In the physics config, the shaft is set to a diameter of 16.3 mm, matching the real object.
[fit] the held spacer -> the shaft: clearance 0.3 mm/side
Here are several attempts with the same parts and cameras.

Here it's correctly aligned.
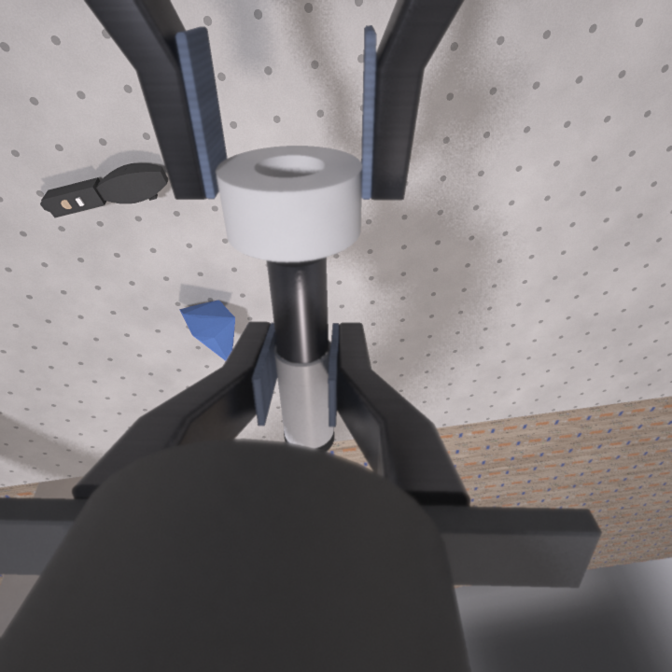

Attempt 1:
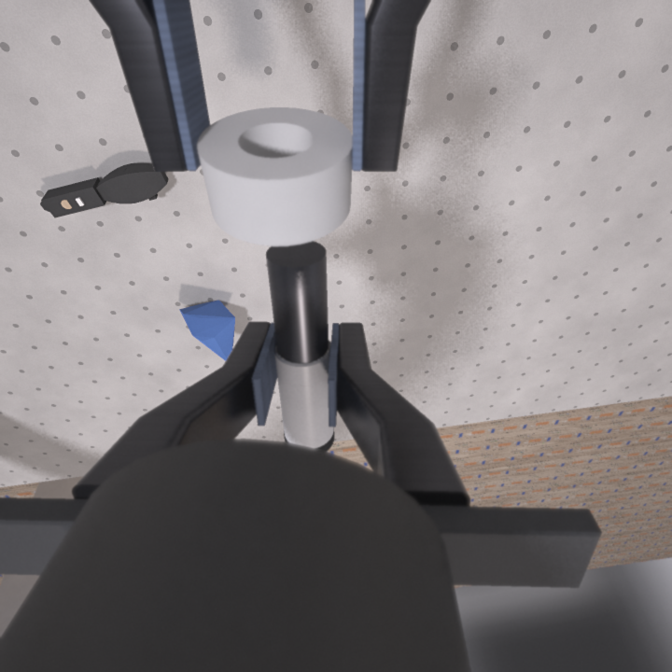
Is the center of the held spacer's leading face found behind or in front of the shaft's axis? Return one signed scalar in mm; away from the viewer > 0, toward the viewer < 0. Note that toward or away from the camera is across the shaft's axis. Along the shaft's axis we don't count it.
0.4
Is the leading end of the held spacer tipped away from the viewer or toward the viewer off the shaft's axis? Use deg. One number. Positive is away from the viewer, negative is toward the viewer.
11
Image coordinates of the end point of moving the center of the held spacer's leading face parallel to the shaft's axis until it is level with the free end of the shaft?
(286, 252)

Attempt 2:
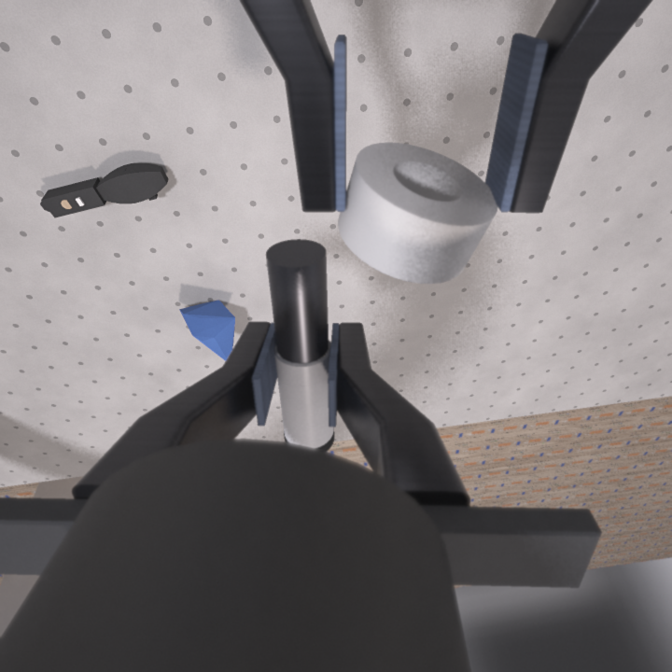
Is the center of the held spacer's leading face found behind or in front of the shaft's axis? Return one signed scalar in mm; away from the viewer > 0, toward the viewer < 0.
-2.7
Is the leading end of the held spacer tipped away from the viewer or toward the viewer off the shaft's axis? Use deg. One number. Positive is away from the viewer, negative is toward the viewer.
9
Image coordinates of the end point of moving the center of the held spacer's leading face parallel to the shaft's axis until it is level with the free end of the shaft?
(401, 257)

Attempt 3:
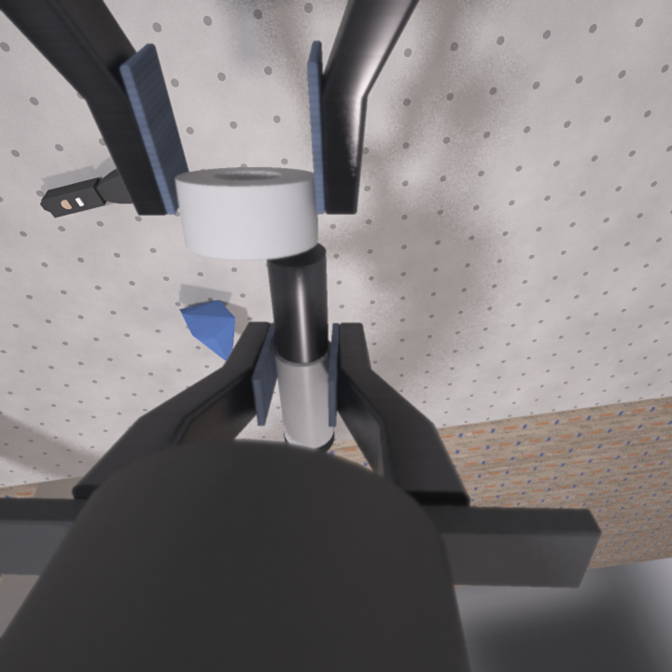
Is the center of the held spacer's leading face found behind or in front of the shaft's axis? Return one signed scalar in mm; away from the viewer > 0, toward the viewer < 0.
1.9
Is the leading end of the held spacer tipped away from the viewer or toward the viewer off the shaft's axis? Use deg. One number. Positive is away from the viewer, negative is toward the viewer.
-10
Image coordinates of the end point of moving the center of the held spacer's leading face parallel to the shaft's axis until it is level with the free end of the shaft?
(254, 252)

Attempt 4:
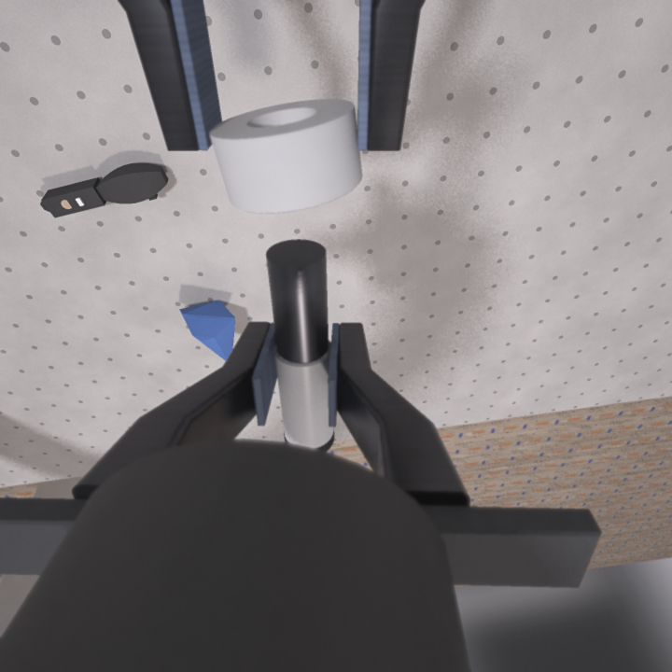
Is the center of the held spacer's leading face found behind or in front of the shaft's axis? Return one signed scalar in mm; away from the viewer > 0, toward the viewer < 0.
5.5
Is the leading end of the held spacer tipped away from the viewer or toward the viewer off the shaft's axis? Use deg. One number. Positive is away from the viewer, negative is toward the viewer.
-1
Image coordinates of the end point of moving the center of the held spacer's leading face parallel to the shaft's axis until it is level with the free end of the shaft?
(299, 243)

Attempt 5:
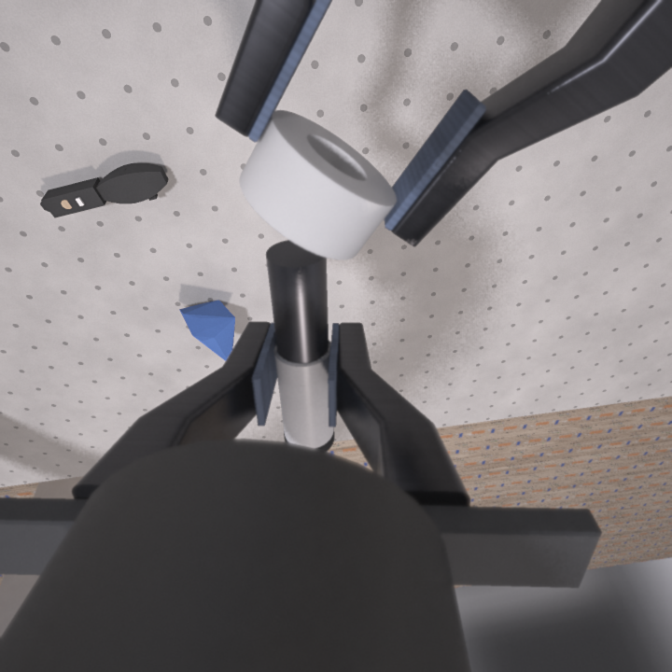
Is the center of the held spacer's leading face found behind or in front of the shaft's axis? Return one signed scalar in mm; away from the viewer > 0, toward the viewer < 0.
-0.9
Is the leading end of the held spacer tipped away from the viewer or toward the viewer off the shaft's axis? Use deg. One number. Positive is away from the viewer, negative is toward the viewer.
5
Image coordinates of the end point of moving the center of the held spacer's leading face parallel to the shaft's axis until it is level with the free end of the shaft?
(304, 253)
